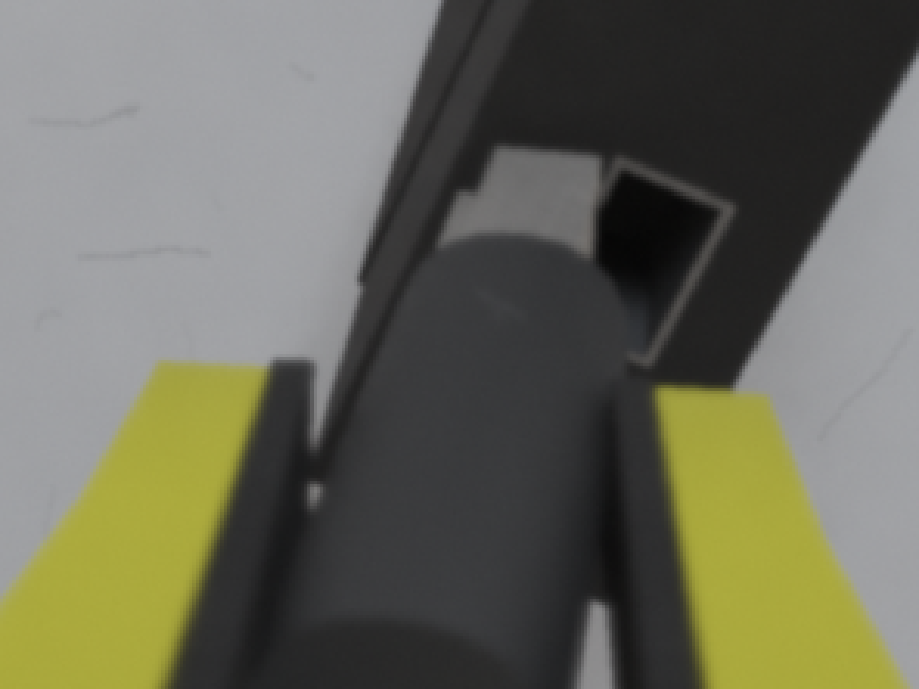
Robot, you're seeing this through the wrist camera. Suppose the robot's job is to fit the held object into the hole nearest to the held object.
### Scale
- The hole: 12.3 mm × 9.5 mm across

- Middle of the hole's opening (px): [633, 263]
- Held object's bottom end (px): [543, 236]
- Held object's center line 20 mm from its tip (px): [502, 383]
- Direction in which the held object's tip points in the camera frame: [0.16, -0.22, 0.96]
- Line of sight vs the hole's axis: 29.6 deg
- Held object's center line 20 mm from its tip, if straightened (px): [520, 417]
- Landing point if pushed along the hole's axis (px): [547, 208]
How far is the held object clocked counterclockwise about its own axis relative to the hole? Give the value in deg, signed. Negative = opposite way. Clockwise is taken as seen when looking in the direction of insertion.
+20.7
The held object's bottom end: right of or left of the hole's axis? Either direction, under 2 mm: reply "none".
Left
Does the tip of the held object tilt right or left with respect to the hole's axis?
Right
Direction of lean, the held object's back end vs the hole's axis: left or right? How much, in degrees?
3.1 deg left
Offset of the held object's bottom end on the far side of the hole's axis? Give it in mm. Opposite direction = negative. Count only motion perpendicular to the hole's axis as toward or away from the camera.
-3.5
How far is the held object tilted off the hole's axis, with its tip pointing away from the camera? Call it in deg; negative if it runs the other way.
+5.6
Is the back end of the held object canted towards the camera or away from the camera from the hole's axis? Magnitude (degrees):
5.6 deg towards
